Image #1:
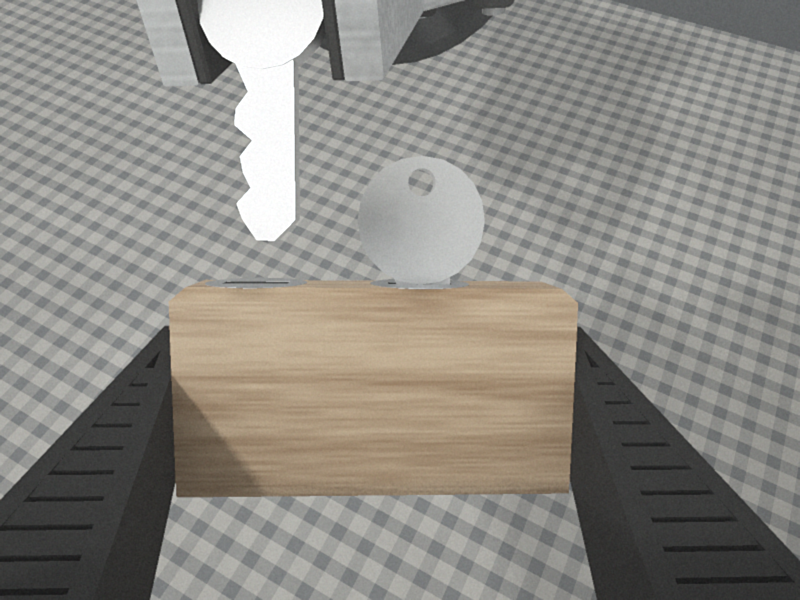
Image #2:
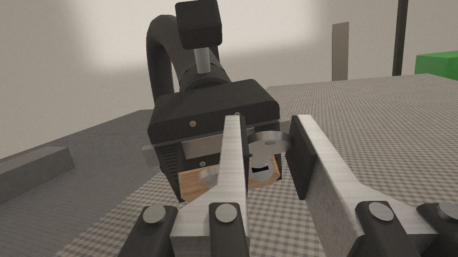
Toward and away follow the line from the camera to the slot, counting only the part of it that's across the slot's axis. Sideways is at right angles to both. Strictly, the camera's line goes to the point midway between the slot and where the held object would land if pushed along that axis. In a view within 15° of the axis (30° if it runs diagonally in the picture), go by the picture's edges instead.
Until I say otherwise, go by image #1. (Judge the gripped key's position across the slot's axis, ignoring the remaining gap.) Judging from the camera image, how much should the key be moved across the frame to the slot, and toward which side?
1.8 mm toward the left
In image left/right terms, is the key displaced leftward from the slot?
No
